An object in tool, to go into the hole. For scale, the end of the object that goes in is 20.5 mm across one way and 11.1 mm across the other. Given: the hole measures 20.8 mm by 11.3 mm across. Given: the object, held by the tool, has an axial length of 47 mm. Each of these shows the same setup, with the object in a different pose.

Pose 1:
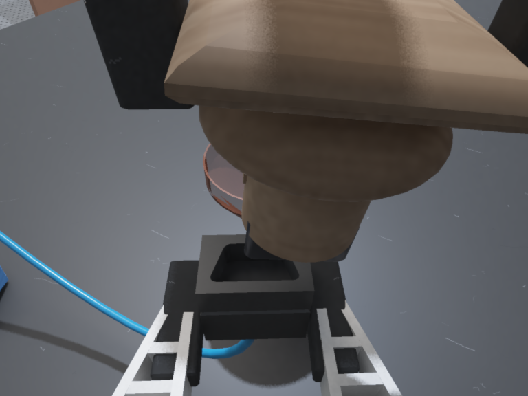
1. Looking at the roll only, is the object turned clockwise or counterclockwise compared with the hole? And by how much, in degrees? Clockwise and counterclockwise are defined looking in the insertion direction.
0 degrees

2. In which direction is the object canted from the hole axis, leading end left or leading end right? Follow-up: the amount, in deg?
left, 6 degrees

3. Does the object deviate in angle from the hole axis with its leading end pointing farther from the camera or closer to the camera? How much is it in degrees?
farther, 2 degrees

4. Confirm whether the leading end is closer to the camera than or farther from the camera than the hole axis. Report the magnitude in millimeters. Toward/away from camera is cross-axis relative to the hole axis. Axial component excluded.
closer, 4 mm

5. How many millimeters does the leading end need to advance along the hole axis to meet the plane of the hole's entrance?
13 mm

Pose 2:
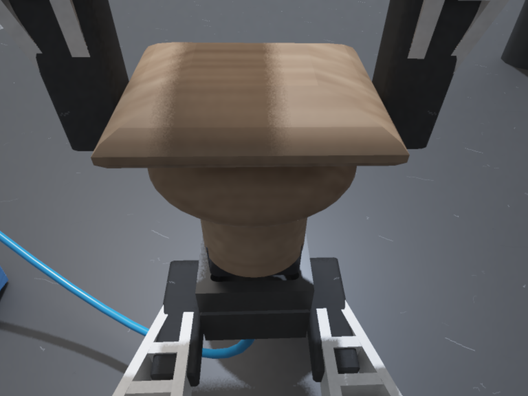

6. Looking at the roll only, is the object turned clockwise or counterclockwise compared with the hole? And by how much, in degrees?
0 degrees

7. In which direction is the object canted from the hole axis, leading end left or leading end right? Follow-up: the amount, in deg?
0 degrees

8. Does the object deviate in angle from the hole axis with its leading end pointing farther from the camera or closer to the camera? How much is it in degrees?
0 degrees

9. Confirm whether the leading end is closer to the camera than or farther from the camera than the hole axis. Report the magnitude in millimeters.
0 mm

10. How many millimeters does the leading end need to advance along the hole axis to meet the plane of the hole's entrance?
1 mm

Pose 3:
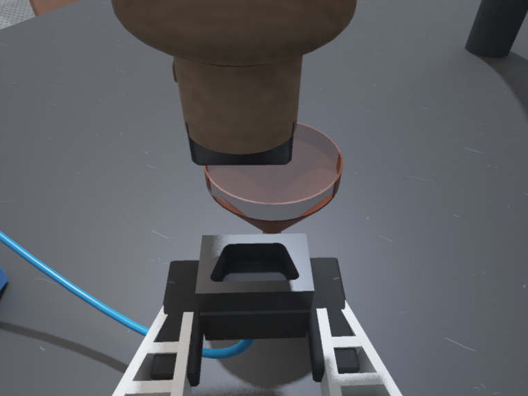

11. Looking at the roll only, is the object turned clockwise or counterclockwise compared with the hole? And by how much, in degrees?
0 degrees

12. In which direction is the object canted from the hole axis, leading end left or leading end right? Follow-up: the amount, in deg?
0 degrees

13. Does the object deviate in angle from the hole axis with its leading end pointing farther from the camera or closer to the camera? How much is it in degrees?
farther, 2 degrees

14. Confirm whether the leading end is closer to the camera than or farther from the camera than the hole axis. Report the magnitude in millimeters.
farther, 11 mm

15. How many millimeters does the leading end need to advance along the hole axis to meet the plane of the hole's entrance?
25 mm

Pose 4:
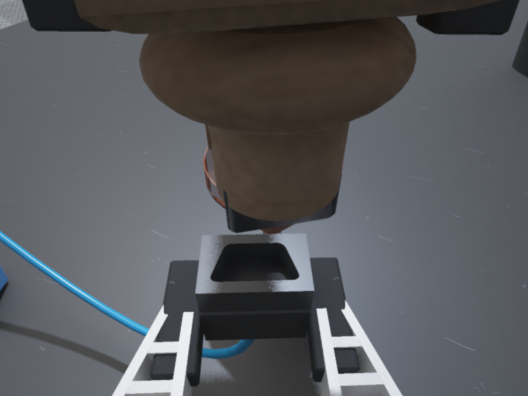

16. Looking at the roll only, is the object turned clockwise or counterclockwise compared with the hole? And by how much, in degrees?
counterclockwise, 10 degrees

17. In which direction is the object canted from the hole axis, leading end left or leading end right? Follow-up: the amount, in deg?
right, 1 degree

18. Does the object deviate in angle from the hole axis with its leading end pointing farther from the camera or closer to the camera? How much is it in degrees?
0 degrees

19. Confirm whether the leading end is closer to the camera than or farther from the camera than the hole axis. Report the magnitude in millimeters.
closer, 3 mm

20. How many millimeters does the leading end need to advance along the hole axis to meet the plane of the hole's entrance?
21 mm

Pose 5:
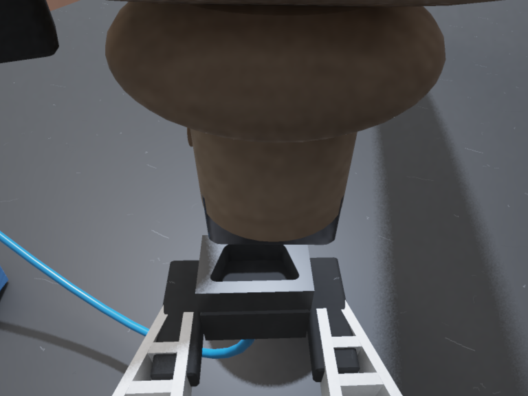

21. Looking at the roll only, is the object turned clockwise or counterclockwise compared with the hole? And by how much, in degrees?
clockwise, 2 degrees

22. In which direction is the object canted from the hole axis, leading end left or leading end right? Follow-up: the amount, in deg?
0 degrees

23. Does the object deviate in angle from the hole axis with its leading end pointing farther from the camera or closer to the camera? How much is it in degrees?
0 degrees

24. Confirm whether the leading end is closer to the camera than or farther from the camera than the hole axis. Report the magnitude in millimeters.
closer, 11 mm

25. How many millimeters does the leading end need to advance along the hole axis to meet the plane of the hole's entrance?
26 mm
